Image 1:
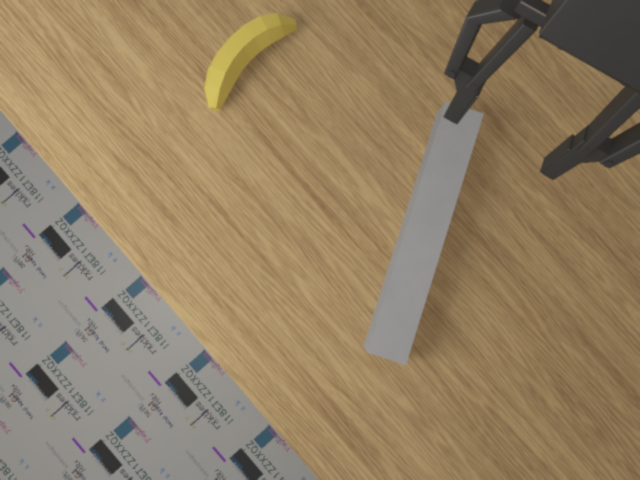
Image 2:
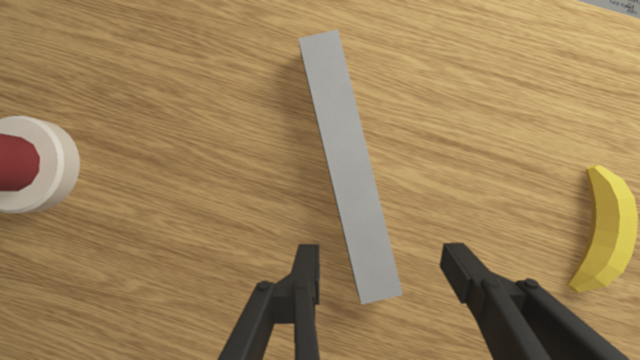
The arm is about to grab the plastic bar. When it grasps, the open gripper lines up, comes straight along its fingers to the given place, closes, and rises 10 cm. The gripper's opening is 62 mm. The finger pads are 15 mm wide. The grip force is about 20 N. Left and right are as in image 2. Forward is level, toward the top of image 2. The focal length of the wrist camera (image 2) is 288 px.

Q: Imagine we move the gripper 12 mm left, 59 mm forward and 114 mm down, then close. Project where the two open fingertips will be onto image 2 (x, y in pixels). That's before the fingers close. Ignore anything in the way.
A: (307, 164) and (374, 164)

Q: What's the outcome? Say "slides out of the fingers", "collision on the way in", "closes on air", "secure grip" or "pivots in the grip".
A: secure grip

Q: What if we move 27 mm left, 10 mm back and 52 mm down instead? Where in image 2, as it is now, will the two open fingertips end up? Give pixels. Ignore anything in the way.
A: (282, 254) and (371, 253)

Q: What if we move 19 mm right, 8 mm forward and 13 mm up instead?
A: (360, 244) and (492, 242)
